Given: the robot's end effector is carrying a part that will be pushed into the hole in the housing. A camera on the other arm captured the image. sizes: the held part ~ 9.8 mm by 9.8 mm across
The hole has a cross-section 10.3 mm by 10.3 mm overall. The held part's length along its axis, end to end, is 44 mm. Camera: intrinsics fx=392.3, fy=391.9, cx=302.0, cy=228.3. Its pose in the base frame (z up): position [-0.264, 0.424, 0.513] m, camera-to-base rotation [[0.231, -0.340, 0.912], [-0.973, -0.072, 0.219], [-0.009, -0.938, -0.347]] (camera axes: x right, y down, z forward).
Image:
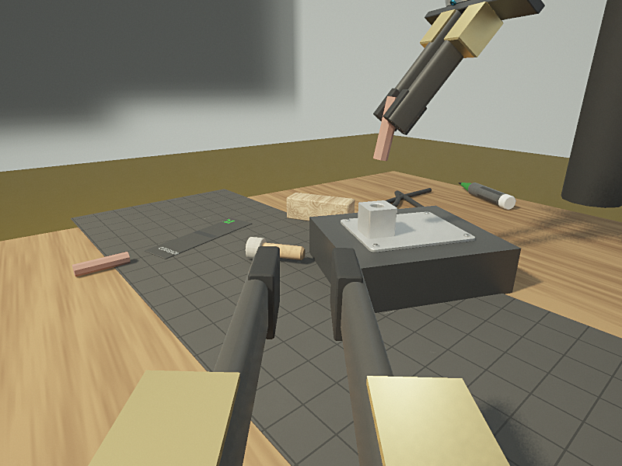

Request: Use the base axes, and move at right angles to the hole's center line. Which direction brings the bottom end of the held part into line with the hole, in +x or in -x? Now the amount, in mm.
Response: Hard to tell from this view: somewhere between 1.0 mm +x and 12.0 mm +x. I'd look again from closer, or from another side.

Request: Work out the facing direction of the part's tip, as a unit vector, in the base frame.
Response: [-0.08, 0.17, -0.98]

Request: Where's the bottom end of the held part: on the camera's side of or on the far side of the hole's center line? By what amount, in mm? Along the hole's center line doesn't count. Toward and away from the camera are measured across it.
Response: Hard to tell from this view: somewhere between 12.0 mm to the camera's side and 0.0 mm. I'd look again from closer, or from another side.

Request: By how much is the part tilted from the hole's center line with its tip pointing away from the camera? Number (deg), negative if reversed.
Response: -4

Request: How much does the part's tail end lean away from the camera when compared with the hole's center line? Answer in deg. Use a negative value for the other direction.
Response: 4

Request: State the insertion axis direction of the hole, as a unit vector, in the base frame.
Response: [0.00, 0.00, -1.00]
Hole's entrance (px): (377, 205)
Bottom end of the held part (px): (380, 159)
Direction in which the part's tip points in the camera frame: [-0.17, 0.94, 0.30]
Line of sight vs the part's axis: 84°
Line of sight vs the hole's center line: 73°
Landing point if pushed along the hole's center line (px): (377, 206)
